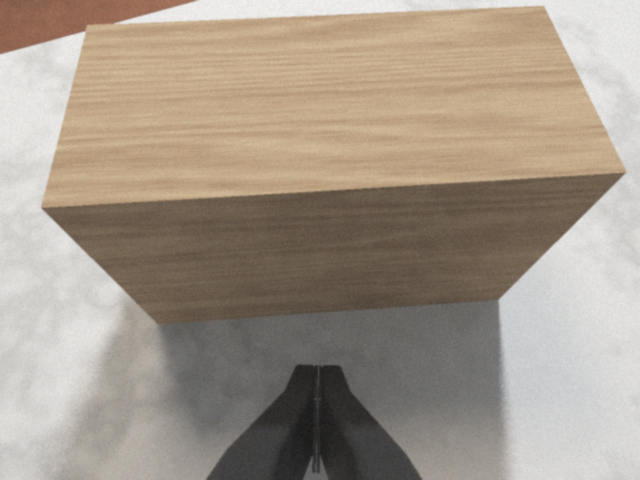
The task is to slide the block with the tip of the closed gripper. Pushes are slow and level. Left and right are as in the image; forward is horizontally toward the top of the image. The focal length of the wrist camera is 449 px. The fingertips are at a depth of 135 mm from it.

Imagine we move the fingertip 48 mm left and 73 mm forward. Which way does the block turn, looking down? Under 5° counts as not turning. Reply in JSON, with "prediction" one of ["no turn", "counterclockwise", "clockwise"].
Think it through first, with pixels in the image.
The push goes from [317, 396] to [189, 195].
In the image, it goes mostly up.
The center of mass is at [326, 185]. Projected to the push's height, it's at [325, 229].
The push's line passes left of the center of mass.
Pushing up, left of the center of mass, turns it clockwise.
Answer: {"prediction": "clockwise"}

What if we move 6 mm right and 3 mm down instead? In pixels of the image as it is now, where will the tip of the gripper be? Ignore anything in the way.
[337, 398]

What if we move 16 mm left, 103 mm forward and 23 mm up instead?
[273, 90]

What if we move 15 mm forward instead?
[317, 346]
